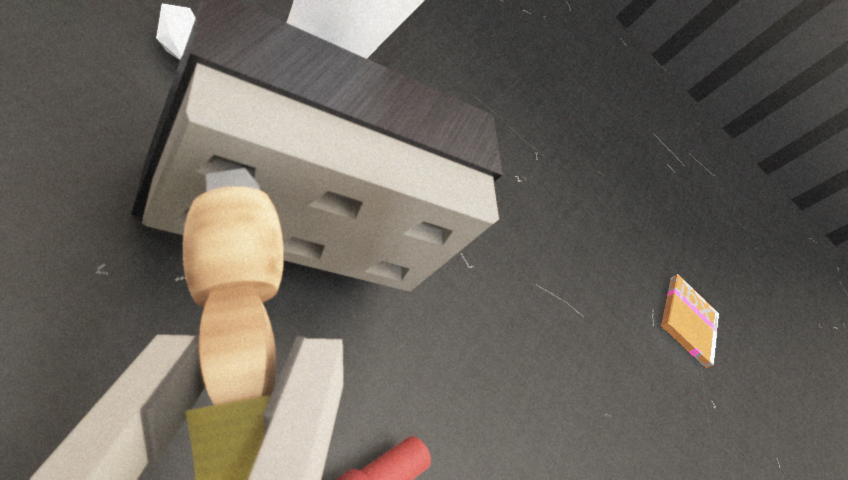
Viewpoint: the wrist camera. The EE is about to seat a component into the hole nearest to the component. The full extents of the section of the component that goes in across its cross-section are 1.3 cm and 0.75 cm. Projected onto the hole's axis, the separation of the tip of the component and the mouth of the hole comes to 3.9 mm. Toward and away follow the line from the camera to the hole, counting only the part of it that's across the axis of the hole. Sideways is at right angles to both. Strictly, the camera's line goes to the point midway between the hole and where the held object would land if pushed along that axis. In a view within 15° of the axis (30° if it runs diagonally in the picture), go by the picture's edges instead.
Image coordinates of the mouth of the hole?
(229, 171)
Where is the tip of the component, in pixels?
(229, 179)
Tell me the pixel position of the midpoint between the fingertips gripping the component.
(253, 356)
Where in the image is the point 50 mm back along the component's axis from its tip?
(240, 368)
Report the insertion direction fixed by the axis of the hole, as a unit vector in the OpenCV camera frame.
[-0.05, -0.84, 0.54]
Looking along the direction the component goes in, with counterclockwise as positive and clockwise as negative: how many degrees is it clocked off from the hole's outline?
31°
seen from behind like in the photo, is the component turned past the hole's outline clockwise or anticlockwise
anticlockwise
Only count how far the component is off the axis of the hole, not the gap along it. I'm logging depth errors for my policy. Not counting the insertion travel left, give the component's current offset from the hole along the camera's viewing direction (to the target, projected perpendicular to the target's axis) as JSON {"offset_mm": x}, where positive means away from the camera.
{"offset_mm": -1.7}
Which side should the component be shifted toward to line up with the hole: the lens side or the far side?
the far side
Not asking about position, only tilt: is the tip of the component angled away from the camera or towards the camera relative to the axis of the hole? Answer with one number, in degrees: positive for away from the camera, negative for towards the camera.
-1
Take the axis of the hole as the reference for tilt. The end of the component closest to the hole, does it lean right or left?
It leans left.
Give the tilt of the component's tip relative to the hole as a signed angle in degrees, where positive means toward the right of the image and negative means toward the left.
-9°
